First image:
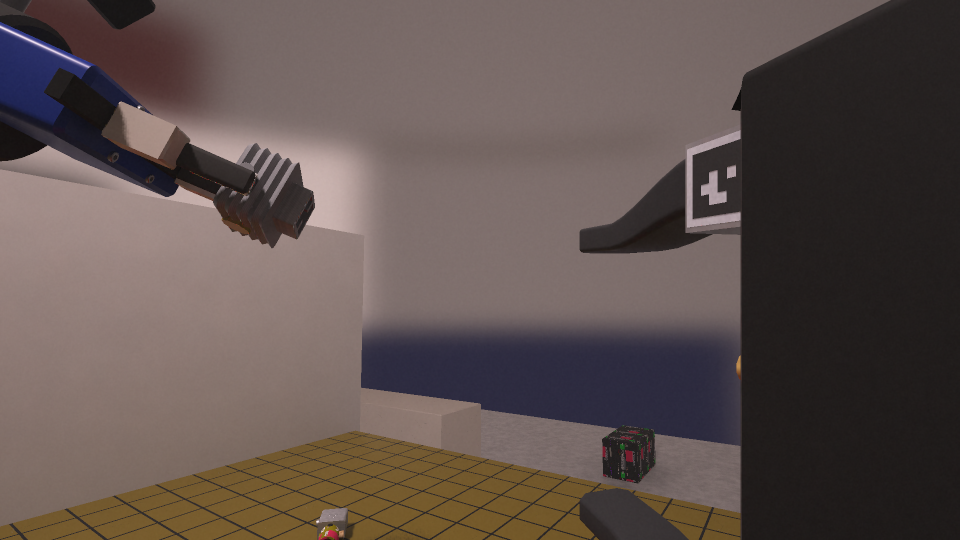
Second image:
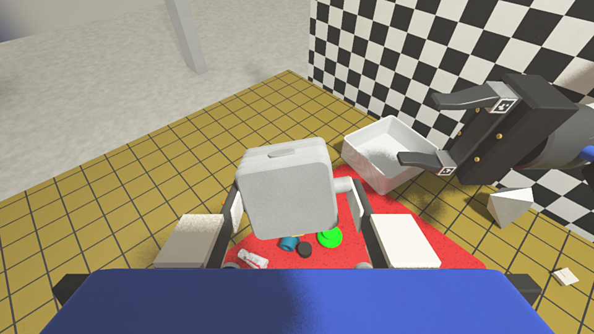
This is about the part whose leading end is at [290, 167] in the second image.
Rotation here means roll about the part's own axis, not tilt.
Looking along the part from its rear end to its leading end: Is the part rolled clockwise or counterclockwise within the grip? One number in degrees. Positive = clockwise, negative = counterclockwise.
-10

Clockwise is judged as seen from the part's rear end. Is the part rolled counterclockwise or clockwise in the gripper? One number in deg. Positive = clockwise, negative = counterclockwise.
-10
